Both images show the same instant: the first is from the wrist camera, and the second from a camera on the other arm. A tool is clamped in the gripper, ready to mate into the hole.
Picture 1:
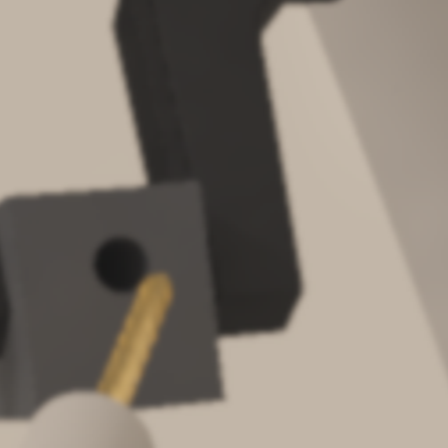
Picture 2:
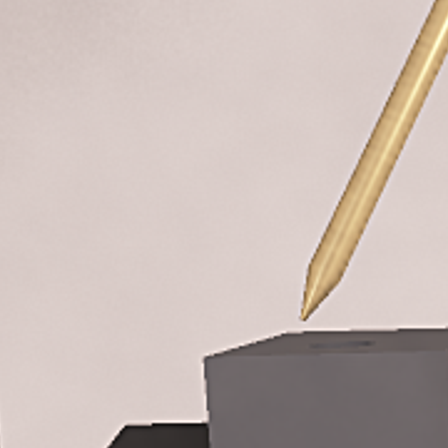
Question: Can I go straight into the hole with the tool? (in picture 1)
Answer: Not yet. Tilt the tool's tail end 20 degrees to the right and 23 degrees toward the top of the picture, pivoting on its tip. Shift the tool 3.4 mm to the left and 0.9 mm toward the top of the picture. Then slide it straight in.
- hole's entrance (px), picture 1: (121, 265)
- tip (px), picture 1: (163, 275)
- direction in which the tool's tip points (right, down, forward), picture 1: [0.01, -0.51, 0.86]
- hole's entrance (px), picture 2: (342, 344)
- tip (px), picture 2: (302, 320)
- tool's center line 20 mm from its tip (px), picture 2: (408, 95)
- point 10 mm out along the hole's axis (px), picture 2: (333, 211)
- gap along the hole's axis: 1.8 mm
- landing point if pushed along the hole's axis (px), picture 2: (304, 344)
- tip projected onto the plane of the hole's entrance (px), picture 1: (158, 276)
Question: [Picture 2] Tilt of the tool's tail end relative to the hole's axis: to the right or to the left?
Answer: right
